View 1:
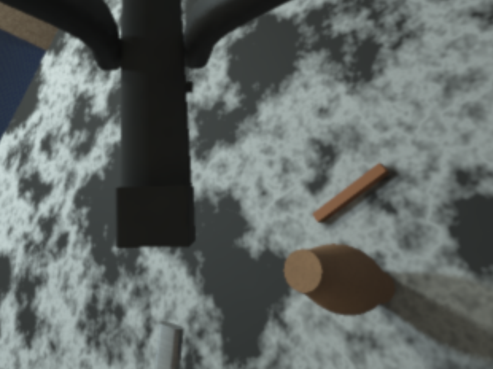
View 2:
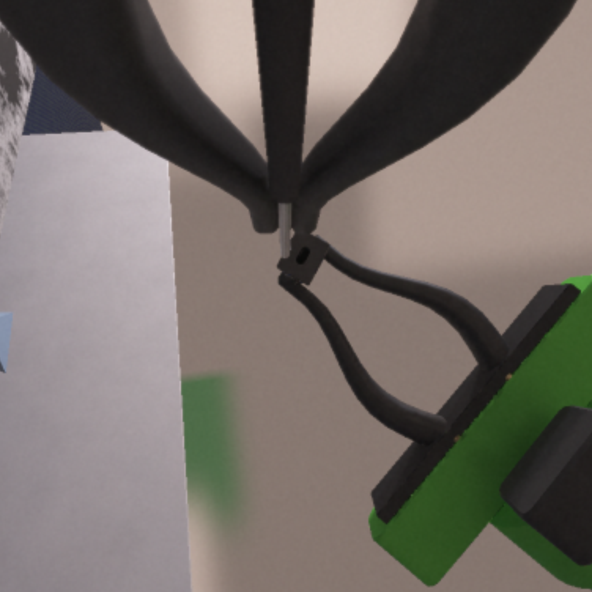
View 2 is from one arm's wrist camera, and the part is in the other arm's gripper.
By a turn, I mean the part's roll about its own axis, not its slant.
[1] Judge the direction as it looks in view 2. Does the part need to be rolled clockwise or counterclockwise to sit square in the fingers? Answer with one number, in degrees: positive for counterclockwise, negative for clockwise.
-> -10.2
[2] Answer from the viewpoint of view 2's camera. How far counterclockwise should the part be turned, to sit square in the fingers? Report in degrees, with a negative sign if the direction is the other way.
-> -10.2
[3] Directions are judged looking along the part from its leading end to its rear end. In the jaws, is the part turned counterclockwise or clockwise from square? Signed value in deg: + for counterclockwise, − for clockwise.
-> 10.2
